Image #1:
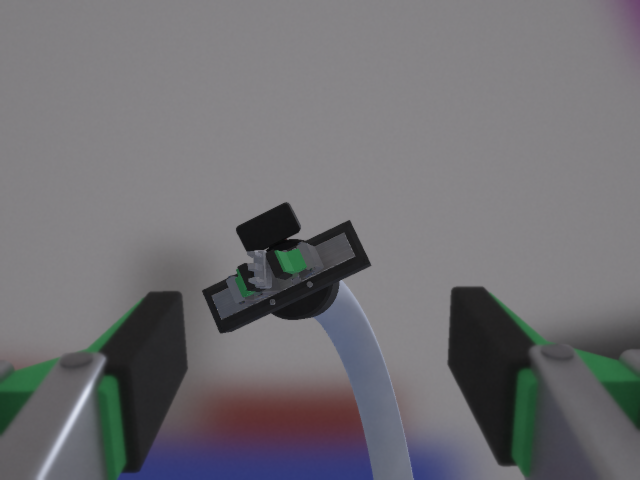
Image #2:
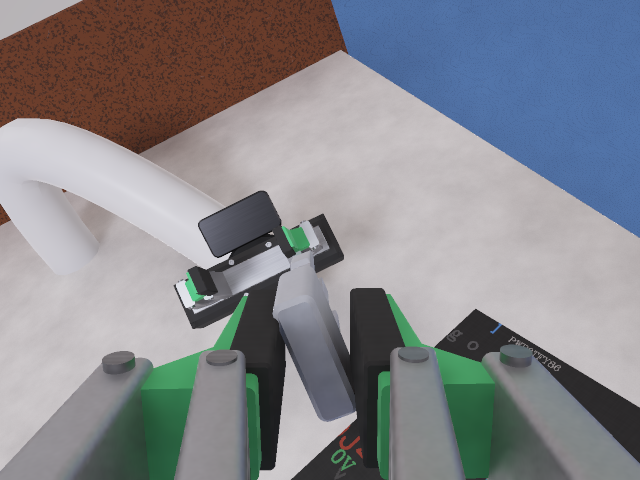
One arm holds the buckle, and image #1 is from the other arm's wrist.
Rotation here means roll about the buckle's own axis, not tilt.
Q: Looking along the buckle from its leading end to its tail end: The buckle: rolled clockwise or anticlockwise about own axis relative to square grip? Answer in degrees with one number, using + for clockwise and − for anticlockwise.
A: 21
